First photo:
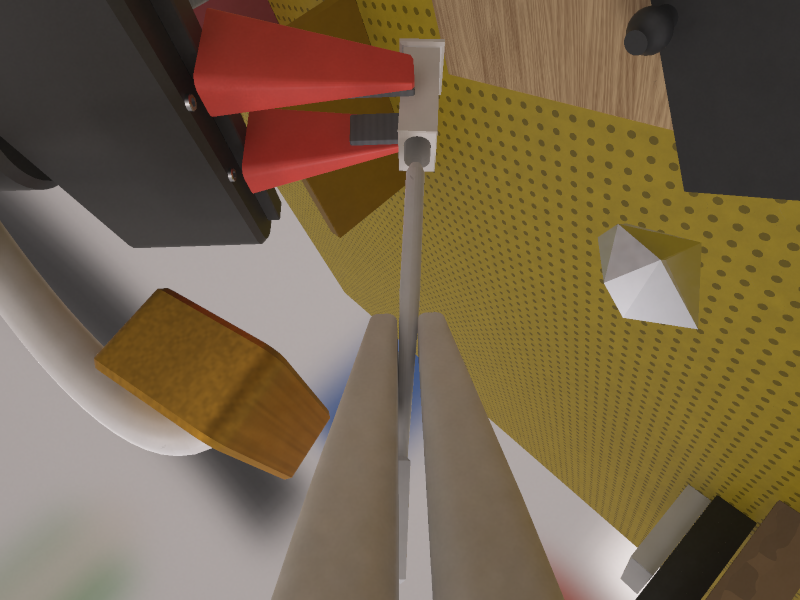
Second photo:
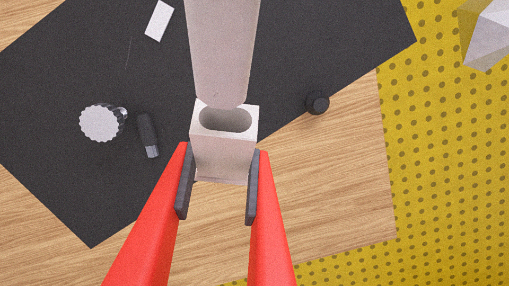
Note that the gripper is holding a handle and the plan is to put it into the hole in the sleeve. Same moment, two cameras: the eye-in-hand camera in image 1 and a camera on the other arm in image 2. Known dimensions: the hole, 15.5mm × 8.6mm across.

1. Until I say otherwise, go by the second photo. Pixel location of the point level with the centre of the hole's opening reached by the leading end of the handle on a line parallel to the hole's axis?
(221, 118)

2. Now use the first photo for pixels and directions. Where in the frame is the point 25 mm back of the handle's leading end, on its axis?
(412, 239)

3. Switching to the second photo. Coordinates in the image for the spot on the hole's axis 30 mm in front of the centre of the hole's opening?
(228, 36)

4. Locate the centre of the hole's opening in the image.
(225, 118)

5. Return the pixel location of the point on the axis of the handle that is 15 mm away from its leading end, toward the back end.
(221, 63)

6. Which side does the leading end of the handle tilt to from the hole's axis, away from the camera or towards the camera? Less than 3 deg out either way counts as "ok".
ok

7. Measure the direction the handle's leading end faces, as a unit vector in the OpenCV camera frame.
[-0.11, 0.45, 0.89]

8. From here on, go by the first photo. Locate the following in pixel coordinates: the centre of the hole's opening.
(417, 153)

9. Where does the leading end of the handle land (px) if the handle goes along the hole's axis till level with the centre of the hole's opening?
(416, 150)

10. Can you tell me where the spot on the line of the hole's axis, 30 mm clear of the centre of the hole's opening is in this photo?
(412, 233)

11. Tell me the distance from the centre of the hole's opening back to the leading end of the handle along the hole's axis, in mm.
7.5

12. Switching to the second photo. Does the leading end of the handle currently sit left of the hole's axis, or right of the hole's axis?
Left

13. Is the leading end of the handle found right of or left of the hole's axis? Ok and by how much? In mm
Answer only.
1.3 mm left

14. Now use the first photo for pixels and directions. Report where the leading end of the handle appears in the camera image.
(415, 169)

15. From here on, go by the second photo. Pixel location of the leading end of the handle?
(221, 103)

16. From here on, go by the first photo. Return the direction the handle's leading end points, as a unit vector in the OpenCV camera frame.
[0.05, -0.93, 0.37]
